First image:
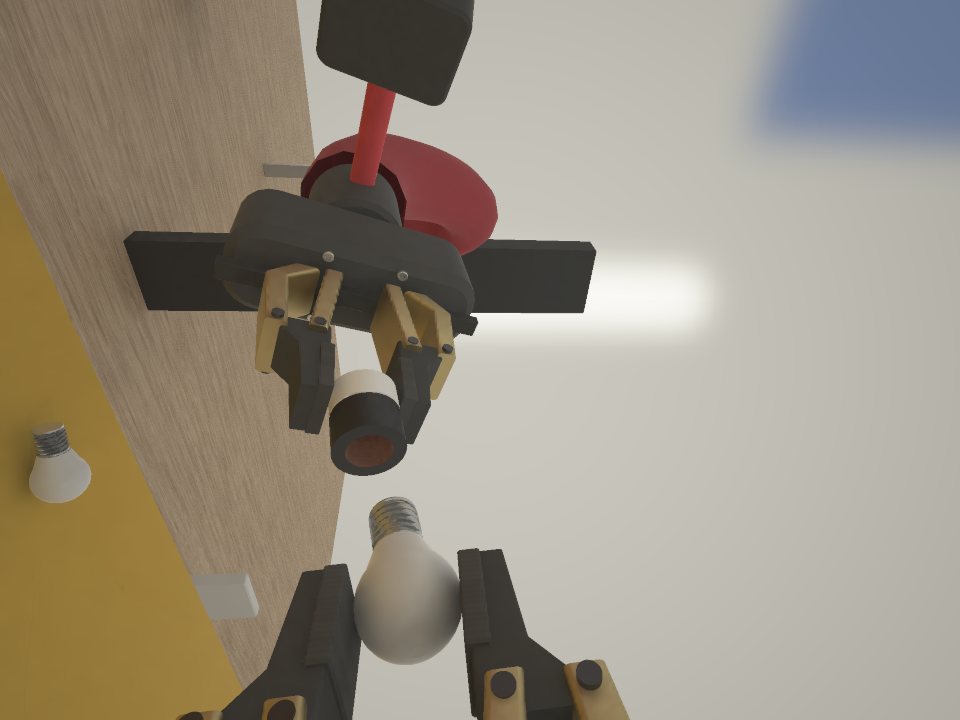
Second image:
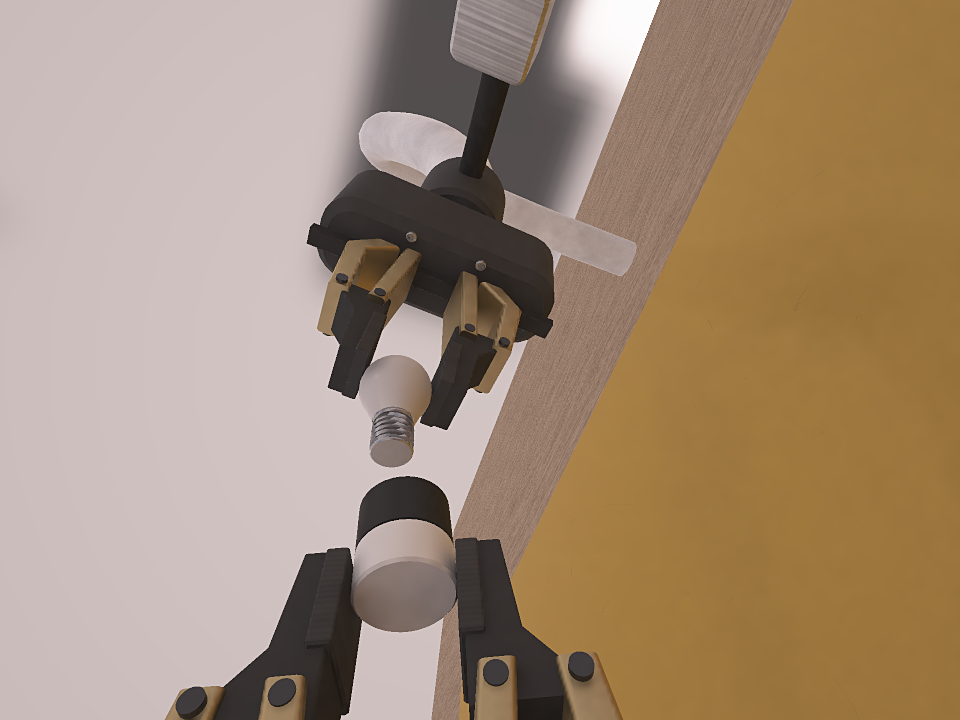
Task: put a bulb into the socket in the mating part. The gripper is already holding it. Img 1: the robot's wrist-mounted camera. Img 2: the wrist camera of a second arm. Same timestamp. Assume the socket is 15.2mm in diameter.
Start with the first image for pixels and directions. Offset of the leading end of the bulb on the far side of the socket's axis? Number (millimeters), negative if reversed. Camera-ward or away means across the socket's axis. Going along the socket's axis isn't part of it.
0.0
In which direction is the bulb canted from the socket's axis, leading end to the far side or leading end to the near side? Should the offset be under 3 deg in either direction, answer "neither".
Far side
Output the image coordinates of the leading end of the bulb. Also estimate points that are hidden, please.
[392, 513]
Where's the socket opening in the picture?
[369, 451]
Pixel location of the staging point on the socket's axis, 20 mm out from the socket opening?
[376, 503]
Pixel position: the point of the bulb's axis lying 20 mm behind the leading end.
[402, 569]
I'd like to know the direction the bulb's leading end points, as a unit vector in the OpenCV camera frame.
[-0.27, -0.45, 0.85]
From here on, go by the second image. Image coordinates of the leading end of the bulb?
[391, 453]
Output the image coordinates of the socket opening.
[404, 511]
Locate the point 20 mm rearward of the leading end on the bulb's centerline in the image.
[394, 409]
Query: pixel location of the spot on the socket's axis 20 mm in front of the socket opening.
[404, 465]
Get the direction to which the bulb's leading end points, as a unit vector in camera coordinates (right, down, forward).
[0.08, 0.61, -0.79]
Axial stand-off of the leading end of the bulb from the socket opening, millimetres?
24.7 mm
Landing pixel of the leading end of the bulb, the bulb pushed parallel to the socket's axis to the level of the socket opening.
[389, 509]
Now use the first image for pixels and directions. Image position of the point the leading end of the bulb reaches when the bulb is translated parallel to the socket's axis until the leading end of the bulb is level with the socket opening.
[382, 449]
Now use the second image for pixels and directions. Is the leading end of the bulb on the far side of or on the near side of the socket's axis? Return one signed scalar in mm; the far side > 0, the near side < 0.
-1.0
